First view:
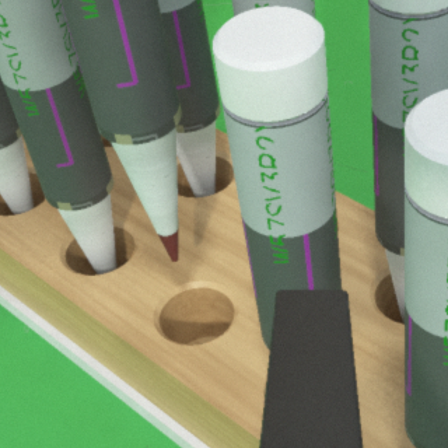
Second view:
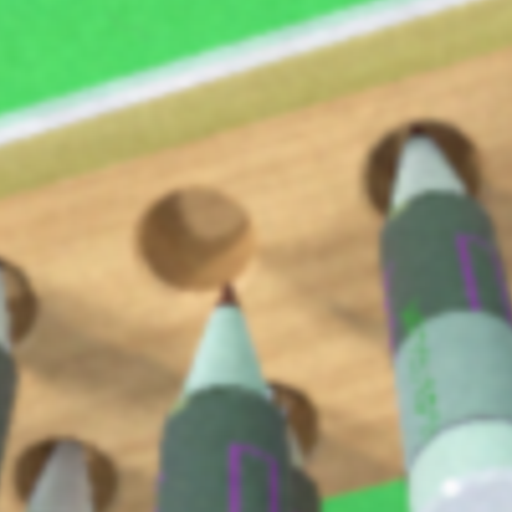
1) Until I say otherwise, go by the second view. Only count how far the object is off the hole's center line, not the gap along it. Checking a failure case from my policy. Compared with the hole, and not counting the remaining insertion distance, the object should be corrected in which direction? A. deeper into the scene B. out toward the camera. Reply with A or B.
A

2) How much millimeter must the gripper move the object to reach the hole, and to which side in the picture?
5.4 mm to the left
